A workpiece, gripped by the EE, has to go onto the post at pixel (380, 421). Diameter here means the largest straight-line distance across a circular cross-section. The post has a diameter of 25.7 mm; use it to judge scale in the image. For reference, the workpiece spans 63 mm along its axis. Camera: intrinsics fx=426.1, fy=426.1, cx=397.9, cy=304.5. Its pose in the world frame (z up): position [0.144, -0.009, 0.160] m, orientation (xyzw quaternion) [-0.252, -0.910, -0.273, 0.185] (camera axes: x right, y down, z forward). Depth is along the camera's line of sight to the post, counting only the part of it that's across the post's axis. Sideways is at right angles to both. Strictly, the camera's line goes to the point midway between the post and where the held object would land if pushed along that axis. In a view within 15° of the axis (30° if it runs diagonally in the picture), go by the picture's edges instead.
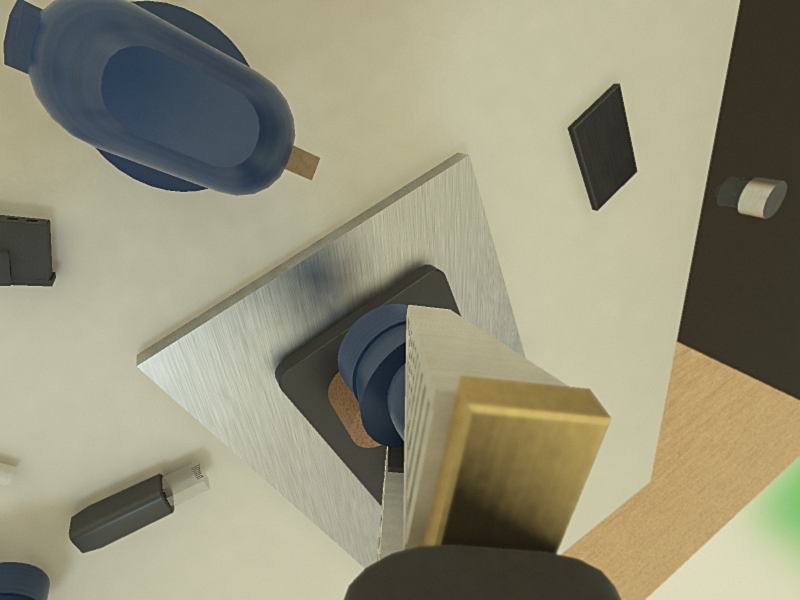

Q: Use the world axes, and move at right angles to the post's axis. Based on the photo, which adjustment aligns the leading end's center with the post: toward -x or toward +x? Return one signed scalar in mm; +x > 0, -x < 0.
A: +16.1

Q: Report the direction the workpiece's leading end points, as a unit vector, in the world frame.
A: [0.00, 0.00, -1.00]

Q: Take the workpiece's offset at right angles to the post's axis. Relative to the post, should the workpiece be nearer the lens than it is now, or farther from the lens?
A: Farther

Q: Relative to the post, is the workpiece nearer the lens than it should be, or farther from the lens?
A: Nearer

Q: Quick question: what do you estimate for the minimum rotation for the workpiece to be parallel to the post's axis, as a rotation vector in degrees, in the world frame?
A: [0, 0, 0]

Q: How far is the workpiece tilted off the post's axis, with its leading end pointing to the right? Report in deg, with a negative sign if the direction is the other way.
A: 0
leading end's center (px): (384, 349)
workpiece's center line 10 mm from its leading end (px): (397, 363)
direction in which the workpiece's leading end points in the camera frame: [-0.48, -0.41, 0.78]

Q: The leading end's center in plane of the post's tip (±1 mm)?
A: yes
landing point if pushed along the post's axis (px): (384, 349)
